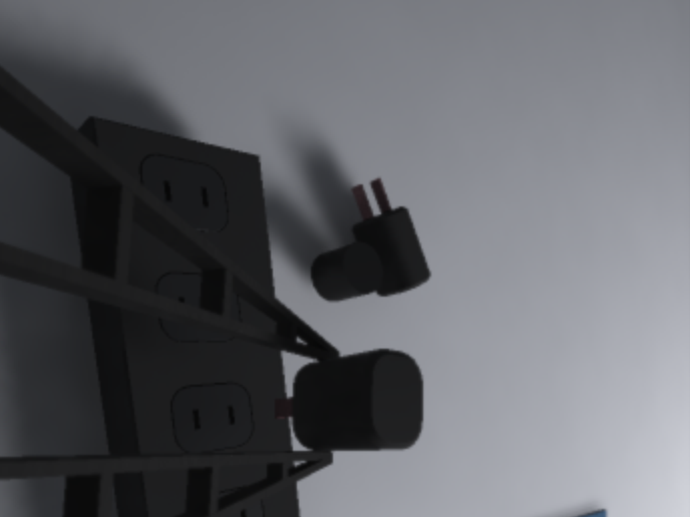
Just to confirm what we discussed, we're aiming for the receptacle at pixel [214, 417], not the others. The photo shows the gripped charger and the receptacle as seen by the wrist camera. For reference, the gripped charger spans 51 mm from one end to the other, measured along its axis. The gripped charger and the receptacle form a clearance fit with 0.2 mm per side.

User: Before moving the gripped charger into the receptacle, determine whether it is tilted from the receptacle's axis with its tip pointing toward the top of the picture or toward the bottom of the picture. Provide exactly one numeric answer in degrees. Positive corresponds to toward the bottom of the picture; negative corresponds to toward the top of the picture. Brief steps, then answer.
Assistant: Tip at x=292, y=410
50 mm back along its center line: x=395, y=399
If it were straight, that would be at x=396, y=406
The difference has a component of 7.5 px toward the top of the picture
At about 3.63 px/mm, that's 7.5 / 3.63 = 2.1 mm
Its rear end leans asin(2.1 / 50) = 2° that way, so its tip points toward the bottom of the picture
=> 2
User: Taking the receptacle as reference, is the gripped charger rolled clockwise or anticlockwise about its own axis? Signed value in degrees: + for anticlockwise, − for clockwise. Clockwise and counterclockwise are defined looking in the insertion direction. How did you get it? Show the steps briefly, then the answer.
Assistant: Across its tip, its midline runs from x=292, y=419 to x=293, y=401
Matched to the receptacle, that would run from x=294, y=419 to x=291, y=401
So it's rolled about 10° clockwise
=> -10
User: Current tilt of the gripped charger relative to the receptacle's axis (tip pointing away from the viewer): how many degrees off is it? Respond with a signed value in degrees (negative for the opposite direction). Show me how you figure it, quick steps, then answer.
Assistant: If it were straight, the gripped charger would be seen about 34° from end-on
It's seen about 33° from end-on
Its rear end leans 34 - 33 = 1° toward the viewer, so its tip points away from the viewer
=> 1
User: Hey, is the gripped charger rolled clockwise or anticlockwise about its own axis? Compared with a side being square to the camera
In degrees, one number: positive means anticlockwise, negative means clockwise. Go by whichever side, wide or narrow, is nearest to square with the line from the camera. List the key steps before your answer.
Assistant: Across its tip, its midline runs from x=292, y=419 to x=293, y=401
Square to the camera, that would run from x=294, y=419 to x=291, y=401
So it's rolled about 9° clockwise
=> -9
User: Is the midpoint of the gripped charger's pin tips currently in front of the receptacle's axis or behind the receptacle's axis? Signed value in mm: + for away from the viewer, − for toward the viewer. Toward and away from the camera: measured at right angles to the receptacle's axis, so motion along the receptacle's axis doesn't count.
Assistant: 14.4
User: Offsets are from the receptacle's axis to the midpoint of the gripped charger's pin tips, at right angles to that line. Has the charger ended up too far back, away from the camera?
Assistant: Yes
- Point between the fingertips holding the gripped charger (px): x=330, y=407
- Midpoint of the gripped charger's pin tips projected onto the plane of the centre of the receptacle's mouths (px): x=252, y=411
